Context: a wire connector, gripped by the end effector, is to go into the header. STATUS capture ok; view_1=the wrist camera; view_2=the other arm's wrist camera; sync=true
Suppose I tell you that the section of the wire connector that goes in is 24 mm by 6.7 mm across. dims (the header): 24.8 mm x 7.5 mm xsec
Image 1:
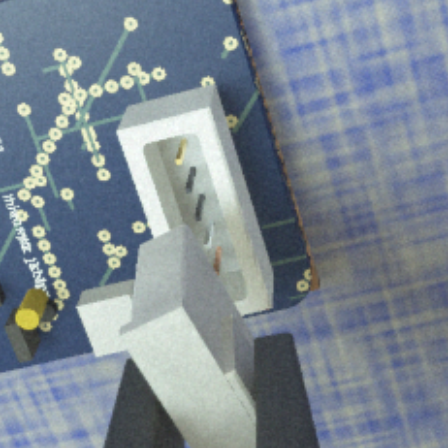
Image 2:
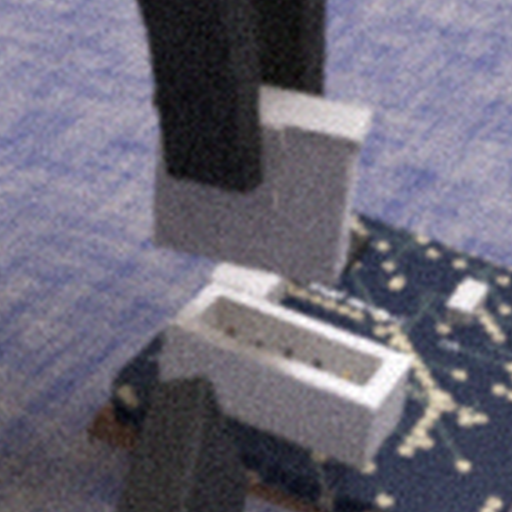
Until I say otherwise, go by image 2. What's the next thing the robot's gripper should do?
Swing the wire connector's back end 4° away from the camera, pivoting on its leading end. Turn it 11° clockwise, as seen from its back end. Shift the wire connector 0.68 cm right and 0.25 cm towards the camera. Then push it straight in.

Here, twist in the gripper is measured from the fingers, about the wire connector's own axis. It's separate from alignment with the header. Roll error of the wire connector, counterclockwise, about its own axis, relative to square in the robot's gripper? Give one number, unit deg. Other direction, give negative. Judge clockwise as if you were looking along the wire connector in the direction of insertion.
15
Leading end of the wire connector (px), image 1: (208, 311)
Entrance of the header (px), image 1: (196, 223)
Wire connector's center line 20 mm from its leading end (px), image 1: (209, 401)
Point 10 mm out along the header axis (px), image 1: (189, 259)
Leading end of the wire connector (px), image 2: (248, 253)
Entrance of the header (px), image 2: (289, 339)
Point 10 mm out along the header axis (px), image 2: (300, 275)
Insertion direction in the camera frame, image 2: [-0.16, 0.88, 0.46]
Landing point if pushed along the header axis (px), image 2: (239, 321)
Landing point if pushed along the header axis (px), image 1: (214, 271)
